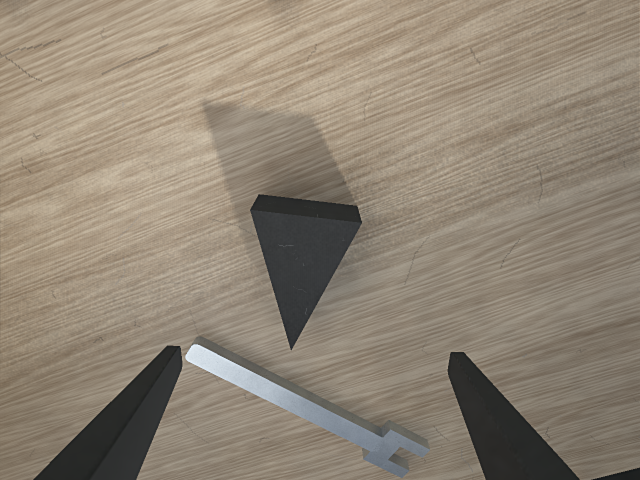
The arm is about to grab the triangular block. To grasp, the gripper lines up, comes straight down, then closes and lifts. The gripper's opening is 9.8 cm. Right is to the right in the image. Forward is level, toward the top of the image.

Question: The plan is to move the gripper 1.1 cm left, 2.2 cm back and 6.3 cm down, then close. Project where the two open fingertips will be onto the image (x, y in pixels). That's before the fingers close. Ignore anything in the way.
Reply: (204, 316) and (389, 320)

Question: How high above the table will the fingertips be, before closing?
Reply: 1.1 cm

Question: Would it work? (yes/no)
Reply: yes

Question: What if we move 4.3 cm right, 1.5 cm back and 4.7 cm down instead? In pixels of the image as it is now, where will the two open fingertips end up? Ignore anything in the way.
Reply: (303, 321) and (504, 325)

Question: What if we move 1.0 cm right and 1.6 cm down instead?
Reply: (219, 331) and (463, 336)
